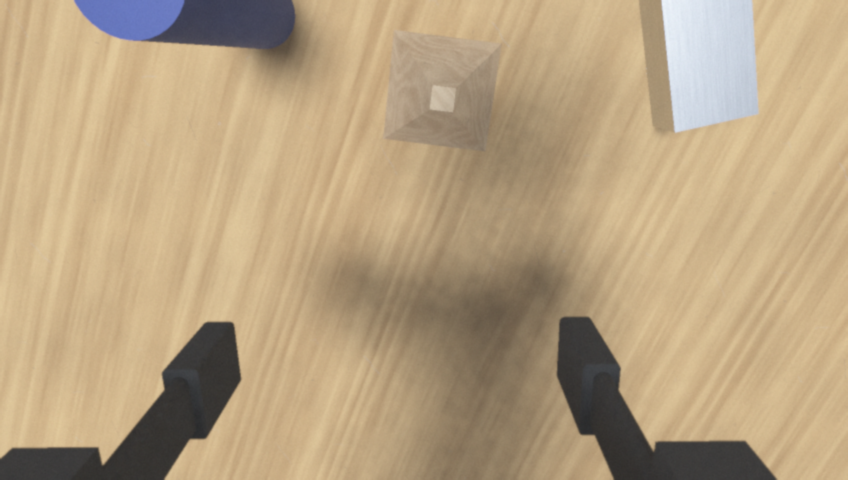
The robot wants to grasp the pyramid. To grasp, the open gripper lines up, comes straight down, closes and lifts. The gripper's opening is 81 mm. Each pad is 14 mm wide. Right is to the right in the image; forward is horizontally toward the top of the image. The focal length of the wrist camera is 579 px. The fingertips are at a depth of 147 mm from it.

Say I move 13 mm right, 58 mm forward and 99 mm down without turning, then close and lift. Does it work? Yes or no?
Yes

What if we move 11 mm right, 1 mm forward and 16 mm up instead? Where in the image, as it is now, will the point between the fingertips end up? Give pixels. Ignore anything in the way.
(439, 379)

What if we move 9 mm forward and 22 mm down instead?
(401, 282)

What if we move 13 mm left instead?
(344, 349)

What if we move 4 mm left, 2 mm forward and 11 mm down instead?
(386, 325)
